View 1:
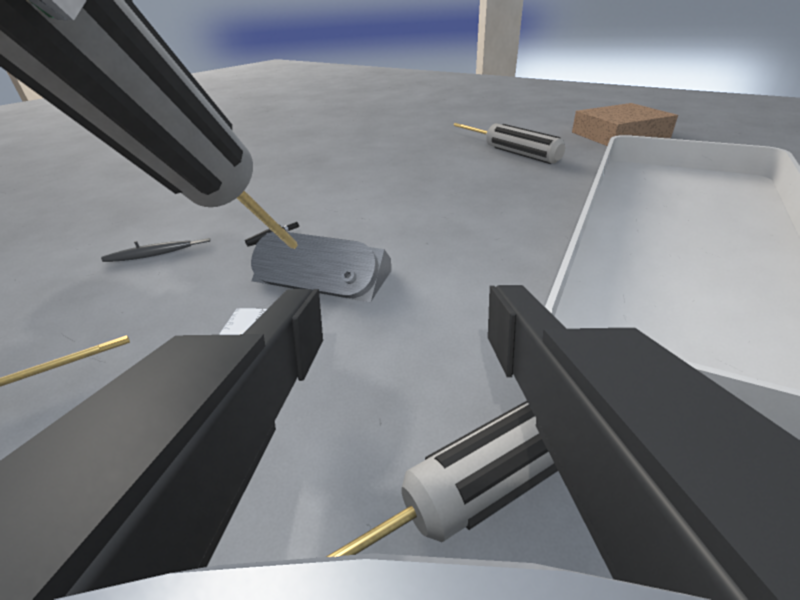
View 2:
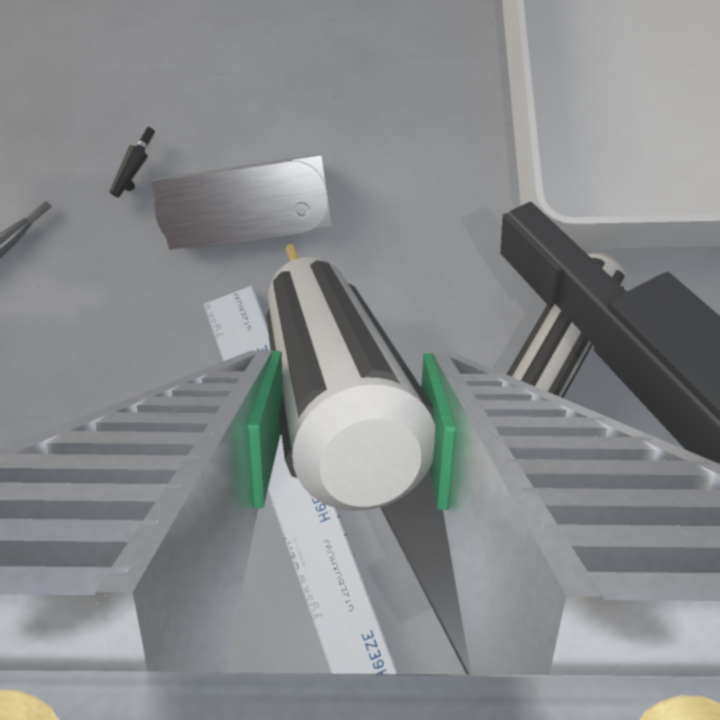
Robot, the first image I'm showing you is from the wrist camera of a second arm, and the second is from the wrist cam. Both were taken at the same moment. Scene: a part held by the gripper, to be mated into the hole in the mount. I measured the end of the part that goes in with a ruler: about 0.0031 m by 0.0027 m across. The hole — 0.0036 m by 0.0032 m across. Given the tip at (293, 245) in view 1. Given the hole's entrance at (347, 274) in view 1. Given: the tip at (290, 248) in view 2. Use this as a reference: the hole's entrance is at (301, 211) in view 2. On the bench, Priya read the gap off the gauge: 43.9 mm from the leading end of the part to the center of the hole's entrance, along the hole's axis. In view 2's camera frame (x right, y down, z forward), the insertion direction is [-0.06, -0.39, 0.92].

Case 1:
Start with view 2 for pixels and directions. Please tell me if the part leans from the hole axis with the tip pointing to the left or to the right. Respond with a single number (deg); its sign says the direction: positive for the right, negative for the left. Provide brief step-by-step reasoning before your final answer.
Tip at (290, 248)
50 mm back along its center line: (308, 295)
If it were straight, that would be at (280, 295)
The difference has a component of 27.2 px to the right
At about 4.29 px/mm, that's 27.2 / 4.29 = 6.3 mm
Its rear end leans asin(6.3 / 50) = 7° that way, so its tip points to the left
Answer: -7

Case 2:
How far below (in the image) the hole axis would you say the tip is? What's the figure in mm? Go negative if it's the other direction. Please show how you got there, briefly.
Tip at (290, 248), hole at (301, 211)
Gap along the axis ≈ 43.9 mm
Pushed straight in, it lands at (295, 223)
Its miss has a component of 11.9 px toward the bottom of the picture
Scale that way ≈ 2.64 px/mm
Offset = 11.9 / 2.64 = 4.5 mm
Answer: +4.5

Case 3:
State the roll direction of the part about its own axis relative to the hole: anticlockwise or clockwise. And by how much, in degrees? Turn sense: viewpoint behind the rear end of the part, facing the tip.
Unclear from this view: somewhere between 22 degrees clockwise and 8 degrees anticlockwise. I'd look again from closer, or from another side.

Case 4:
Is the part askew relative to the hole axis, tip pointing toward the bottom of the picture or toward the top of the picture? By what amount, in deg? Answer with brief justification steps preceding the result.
Tip at (290, 248)
50 mm back along its center line: (308, 295)
If it were straight, that would be at (280, 295)
The difference has a component of 0.9 px toward the bottom of the picture
At about 4.11 px/mm, that's 0.9 / 4.11 = 0.2 mm
Its rear end leans asin(0.2 / 50) = 0° that way
Answer: 0 degrees

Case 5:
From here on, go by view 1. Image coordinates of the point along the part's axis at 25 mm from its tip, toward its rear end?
(263, 216)

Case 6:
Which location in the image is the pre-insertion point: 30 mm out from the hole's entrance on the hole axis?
(320, 250)

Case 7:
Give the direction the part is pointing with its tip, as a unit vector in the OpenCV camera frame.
[0.13, 0.23, 0.97]

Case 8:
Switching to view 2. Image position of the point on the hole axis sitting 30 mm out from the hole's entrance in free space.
(298, 225)

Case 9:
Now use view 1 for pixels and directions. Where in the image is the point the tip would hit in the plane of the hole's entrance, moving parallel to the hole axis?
(339, 282)
